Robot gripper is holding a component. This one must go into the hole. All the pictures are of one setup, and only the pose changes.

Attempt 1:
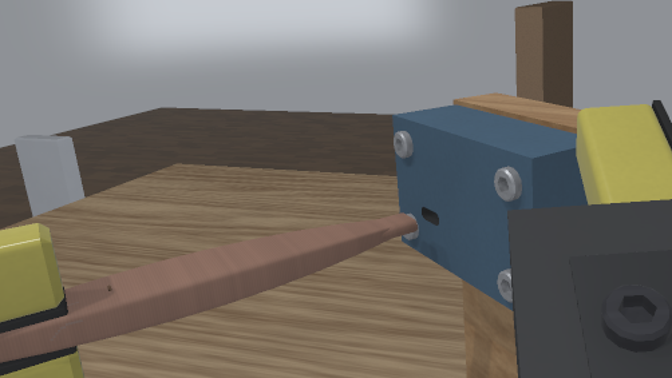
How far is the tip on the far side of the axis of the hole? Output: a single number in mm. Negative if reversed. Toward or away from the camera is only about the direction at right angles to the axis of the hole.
0.0
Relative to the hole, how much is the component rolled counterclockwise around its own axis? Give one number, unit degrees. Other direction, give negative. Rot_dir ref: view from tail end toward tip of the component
0
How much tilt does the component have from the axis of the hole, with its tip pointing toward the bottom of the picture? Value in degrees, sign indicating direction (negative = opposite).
0

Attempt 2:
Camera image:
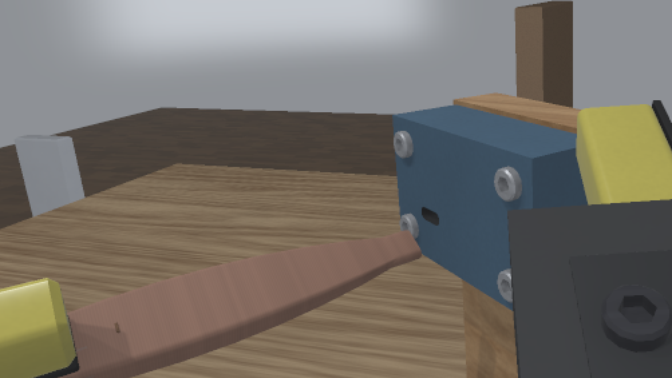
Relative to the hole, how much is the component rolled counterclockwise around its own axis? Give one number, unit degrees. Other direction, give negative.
-32
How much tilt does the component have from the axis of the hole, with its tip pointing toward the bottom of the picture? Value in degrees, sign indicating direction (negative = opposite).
-1

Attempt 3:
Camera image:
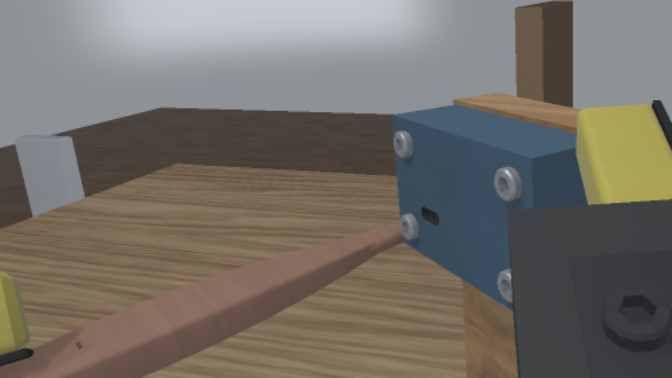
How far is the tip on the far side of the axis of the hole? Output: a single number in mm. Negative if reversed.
-3.4
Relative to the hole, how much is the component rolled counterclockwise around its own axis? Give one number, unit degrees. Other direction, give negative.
1
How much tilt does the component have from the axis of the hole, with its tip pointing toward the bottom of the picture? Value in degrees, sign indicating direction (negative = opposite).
-6

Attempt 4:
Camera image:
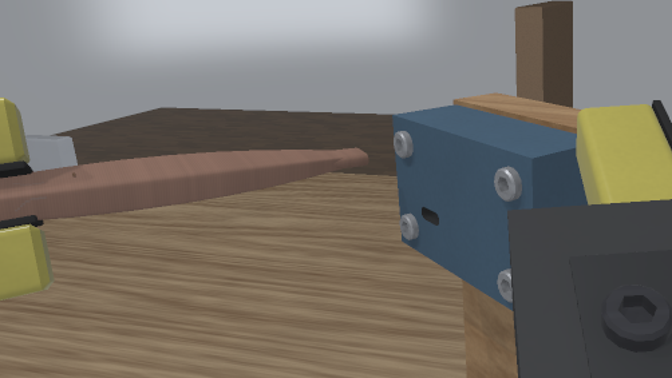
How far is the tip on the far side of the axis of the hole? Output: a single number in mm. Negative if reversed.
12.8
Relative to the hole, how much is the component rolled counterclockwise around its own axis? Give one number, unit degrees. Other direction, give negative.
-5
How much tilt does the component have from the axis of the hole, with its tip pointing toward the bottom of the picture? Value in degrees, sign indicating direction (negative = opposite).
4

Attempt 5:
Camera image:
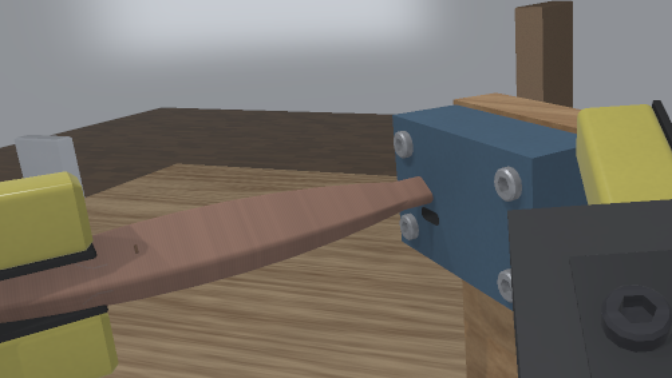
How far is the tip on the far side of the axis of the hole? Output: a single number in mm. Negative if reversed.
-1.5
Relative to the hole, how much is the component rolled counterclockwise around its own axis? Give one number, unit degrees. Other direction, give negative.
-28

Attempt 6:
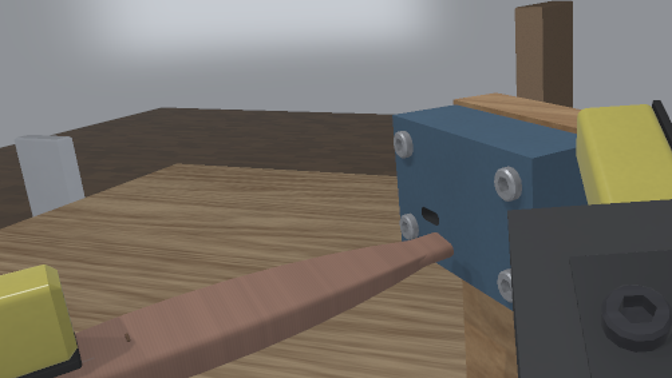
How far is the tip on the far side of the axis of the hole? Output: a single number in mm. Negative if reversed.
-10.9
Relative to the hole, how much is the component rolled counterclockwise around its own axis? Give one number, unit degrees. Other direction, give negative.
-11
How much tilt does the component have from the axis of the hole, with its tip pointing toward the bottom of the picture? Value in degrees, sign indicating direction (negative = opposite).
-2

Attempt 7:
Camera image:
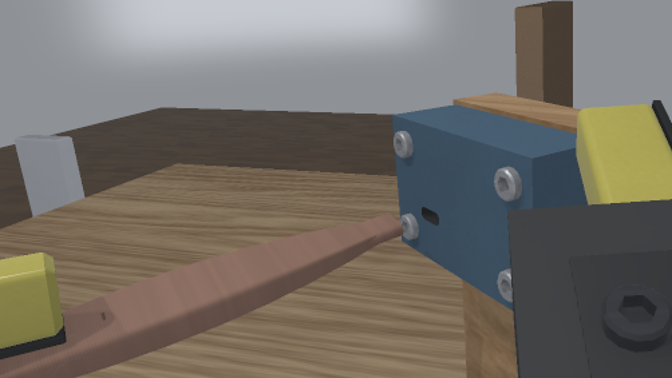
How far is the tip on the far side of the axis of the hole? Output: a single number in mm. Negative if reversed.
3.7
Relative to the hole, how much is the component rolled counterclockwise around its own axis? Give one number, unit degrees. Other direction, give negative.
-12
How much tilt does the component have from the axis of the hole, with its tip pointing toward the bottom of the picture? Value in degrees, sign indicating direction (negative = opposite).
-4

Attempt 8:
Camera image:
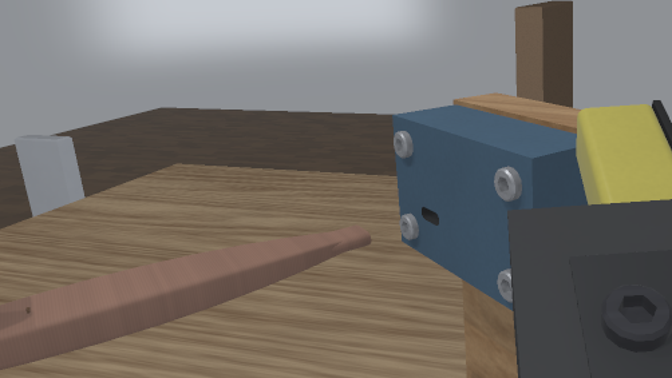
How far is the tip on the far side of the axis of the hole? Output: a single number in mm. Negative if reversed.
0.1
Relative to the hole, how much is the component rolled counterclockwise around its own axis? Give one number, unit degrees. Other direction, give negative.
0
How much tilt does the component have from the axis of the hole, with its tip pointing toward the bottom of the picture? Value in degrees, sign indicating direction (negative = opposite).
0
